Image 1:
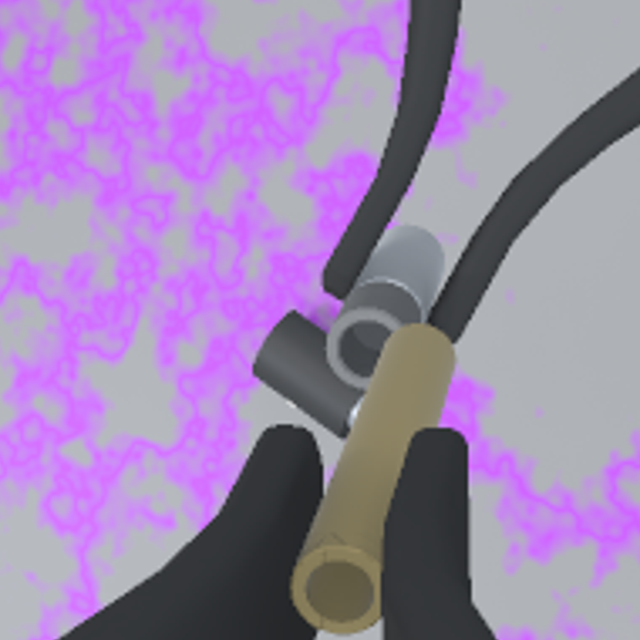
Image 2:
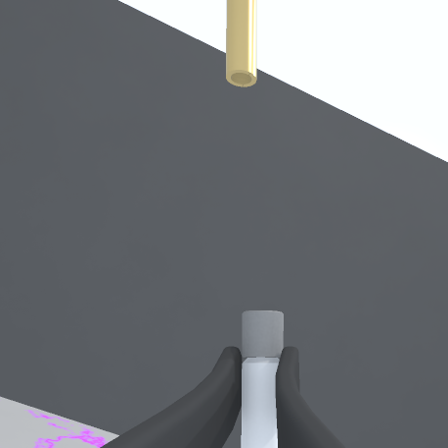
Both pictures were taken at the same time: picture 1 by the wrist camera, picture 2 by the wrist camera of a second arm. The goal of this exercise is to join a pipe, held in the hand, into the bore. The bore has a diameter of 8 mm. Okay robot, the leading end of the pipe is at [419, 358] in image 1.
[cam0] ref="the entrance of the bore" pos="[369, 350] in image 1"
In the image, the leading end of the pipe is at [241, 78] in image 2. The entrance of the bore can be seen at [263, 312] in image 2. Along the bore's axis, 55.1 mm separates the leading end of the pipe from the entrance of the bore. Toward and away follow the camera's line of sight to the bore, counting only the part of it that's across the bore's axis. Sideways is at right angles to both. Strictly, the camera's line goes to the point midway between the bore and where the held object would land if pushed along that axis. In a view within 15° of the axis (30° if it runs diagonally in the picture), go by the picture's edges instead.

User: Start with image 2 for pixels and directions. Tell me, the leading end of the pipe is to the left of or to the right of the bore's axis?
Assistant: left
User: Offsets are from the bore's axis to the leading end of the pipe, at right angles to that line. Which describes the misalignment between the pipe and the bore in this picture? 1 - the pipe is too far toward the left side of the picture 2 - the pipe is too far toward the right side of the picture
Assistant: 1
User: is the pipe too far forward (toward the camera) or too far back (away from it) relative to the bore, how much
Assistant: too far forward, 21 mm
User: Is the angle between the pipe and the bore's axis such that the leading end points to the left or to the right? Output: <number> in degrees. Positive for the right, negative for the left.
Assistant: 0
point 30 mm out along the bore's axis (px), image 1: [333, 431]
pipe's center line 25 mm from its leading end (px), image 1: [387, 451]
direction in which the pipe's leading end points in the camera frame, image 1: [0.00, -0.38, 0.92]
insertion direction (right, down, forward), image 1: [0.00, -0.38, 0.93]
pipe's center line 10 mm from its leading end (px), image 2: [241, 39]
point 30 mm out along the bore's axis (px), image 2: [263, 207]
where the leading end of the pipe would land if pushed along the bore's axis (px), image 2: [239, 301]
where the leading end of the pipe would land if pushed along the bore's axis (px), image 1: [467, 221]
